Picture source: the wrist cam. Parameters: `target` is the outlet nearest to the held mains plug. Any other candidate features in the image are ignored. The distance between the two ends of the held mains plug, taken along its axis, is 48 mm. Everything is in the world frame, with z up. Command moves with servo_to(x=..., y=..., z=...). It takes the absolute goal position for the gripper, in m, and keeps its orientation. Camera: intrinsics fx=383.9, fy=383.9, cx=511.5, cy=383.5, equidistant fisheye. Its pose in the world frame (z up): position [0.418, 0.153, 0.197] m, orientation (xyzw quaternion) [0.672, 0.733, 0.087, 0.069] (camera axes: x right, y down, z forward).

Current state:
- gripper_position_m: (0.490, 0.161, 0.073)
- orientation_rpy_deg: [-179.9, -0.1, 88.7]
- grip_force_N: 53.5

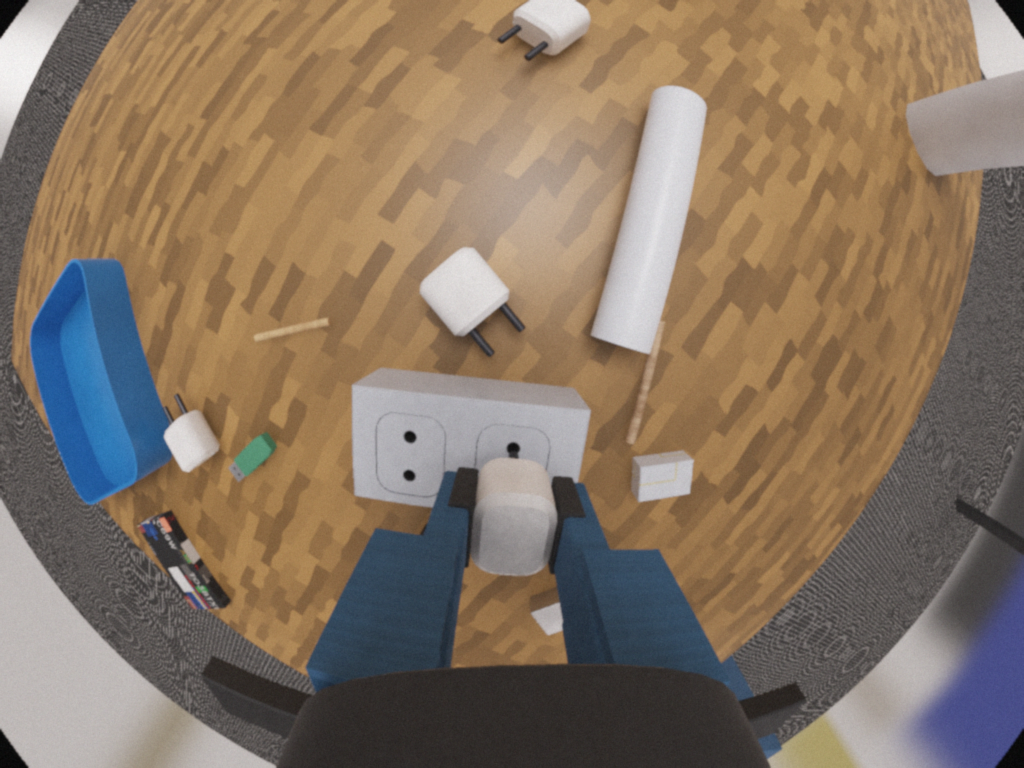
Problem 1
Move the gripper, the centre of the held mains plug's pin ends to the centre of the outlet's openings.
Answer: servo_to(x=0.490, y=0.161, z=0.066)
